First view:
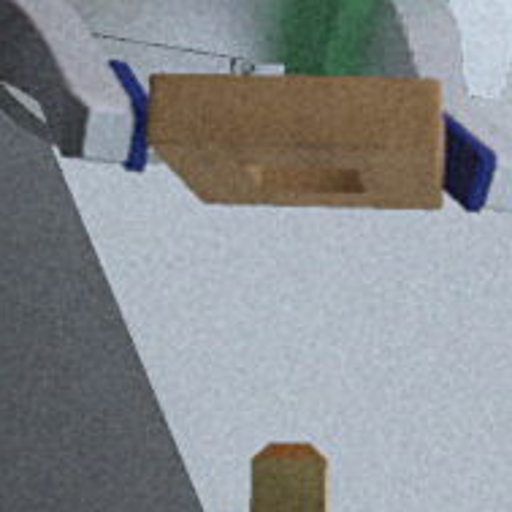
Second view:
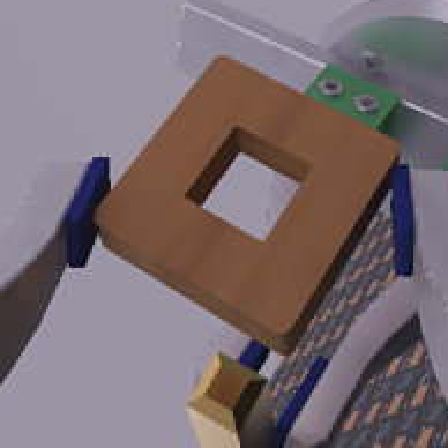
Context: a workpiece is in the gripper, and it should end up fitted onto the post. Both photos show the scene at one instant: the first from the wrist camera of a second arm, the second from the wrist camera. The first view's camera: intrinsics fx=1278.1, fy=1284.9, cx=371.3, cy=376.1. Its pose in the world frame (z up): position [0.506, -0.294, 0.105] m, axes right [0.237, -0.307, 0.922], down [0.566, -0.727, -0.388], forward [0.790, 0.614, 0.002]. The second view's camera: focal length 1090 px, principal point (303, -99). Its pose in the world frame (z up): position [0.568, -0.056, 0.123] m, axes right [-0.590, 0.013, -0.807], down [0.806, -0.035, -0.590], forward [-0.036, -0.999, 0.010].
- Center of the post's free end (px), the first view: (291, 443)
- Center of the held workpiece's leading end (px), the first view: (307, 180)
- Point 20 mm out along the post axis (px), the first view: (295, 268)
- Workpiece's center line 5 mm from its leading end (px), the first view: (309, 133)
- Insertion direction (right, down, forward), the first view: [-0.01, 1.00, -0.10]
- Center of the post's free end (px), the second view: (226, 387)
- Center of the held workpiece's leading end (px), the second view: (252, 207)
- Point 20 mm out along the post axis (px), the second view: (213, 336)
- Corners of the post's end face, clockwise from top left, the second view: (220, 364), (248, 380), (231, 411), (203, 394)
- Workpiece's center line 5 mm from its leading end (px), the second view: (250, 188)
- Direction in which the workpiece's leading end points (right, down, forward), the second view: [0.04, 0.68, 0.73]
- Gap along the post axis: 26.6 mm
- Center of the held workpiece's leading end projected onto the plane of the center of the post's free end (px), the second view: (264, 288)
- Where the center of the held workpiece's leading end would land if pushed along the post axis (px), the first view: (302, 437)

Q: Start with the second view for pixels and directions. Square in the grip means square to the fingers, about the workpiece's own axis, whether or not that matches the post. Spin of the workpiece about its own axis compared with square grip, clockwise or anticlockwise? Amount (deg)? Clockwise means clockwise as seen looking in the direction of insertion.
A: 29.2° clockwise

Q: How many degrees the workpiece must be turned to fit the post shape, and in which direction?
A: 2.7° counterclockwise

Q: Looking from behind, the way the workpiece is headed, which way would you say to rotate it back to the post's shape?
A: Counterclockwise.

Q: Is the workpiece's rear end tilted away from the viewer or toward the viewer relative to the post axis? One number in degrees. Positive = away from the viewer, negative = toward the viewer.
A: 2.1

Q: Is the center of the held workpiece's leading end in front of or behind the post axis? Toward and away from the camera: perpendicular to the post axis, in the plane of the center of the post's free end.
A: Behind

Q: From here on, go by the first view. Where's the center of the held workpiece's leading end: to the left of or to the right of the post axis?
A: Right

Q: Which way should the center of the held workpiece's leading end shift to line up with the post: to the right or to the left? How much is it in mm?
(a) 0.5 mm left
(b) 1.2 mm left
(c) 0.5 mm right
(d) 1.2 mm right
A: b
